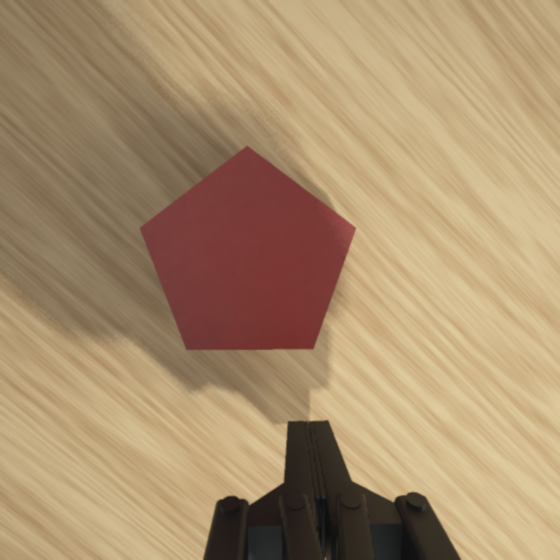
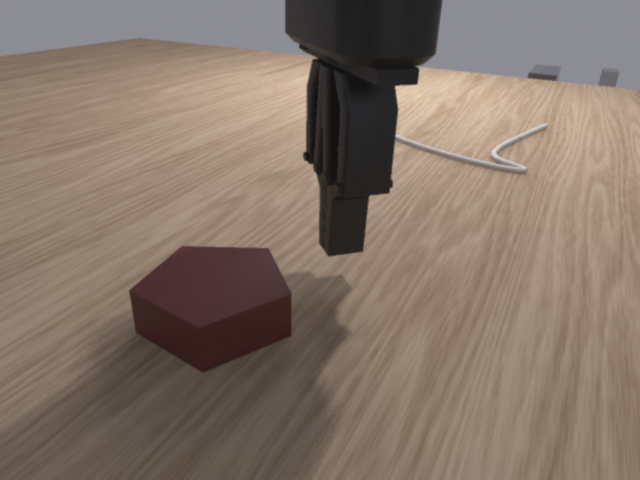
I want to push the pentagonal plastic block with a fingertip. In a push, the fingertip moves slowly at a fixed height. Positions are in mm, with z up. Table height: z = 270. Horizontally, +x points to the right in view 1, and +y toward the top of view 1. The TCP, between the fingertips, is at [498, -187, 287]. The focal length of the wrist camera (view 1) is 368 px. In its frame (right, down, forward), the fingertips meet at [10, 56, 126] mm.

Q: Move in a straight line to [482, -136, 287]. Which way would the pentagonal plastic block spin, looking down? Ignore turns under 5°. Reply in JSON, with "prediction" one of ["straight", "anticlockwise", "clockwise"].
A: {"prediction": "straight"}
